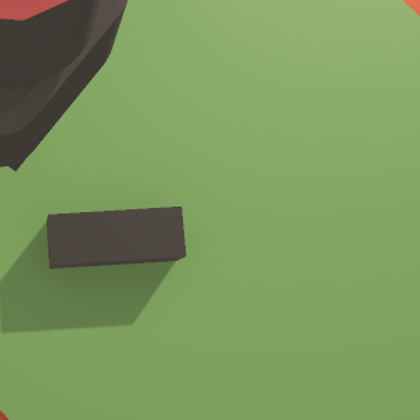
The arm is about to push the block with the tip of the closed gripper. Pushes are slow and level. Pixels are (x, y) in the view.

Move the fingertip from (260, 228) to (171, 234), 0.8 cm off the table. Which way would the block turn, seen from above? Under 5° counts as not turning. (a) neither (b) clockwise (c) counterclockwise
a
